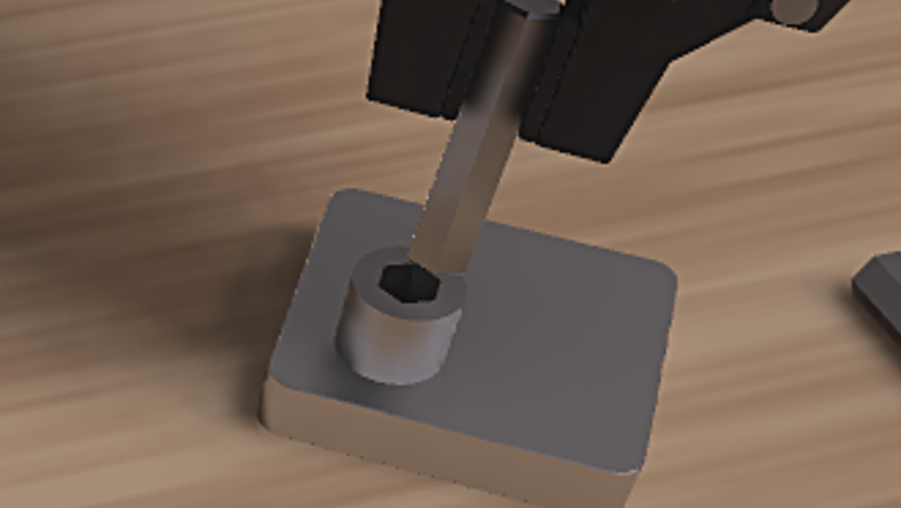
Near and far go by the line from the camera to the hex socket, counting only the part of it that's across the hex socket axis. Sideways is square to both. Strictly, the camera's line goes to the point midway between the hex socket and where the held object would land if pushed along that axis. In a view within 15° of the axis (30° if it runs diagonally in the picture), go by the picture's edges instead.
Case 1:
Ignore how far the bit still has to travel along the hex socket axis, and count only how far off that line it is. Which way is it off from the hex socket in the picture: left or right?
Right
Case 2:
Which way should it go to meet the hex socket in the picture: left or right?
Left
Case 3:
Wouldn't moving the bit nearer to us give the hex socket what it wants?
No
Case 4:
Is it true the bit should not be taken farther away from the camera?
No
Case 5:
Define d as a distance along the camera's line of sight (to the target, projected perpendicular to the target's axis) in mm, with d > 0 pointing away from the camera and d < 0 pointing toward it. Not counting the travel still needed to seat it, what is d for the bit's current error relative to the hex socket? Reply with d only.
-5.1
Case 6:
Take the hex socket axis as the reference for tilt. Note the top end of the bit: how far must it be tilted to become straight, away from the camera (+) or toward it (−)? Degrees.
-10°
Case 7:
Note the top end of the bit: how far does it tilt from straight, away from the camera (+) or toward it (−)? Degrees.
10°
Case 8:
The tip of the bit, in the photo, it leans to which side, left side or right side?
left
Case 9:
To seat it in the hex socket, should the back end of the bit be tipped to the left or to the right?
left
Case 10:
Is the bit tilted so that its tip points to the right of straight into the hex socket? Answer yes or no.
no
